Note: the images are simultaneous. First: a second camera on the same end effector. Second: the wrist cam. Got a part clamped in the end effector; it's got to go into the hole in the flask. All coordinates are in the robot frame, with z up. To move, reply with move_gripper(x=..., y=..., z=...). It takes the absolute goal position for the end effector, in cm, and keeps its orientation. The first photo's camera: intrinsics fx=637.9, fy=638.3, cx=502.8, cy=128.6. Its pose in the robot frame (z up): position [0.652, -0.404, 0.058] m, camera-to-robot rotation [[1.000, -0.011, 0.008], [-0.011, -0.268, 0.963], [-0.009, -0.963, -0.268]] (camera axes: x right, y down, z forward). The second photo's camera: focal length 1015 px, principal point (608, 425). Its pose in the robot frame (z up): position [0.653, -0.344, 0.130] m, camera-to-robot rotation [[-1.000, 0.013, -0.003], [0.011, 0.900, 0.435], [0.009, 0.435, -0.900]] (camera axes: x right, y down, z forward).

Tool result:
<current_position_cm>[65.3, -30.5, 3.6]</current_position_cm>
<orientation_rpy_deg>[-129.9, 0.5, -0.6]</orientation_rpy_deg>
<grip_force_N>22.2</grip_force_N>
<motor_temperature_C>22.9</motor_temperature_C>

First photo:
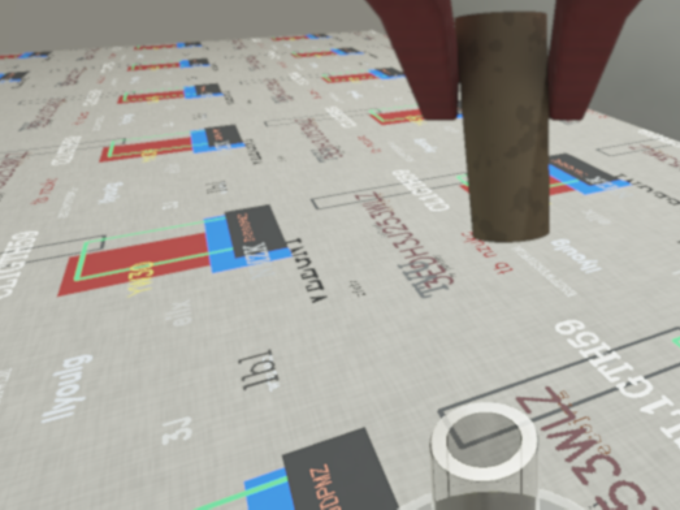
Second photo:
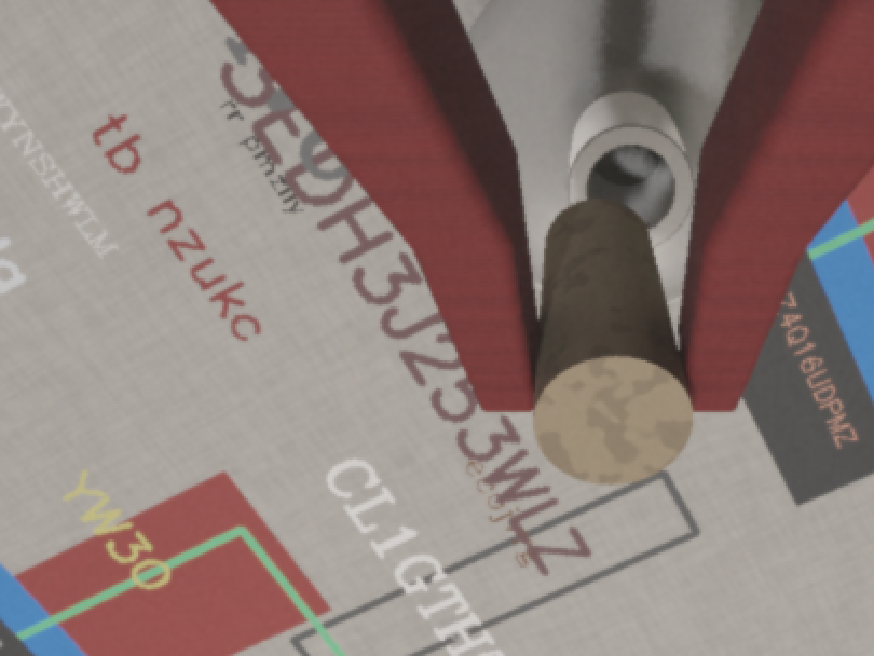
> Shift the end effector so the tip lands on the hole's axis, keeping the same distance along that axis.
move_gripper(x=64.8, y=-30.2, z=3.6)

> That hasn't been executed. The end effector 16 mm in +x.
move_gripper(x=66.9, y=-30.5, z=3.6)
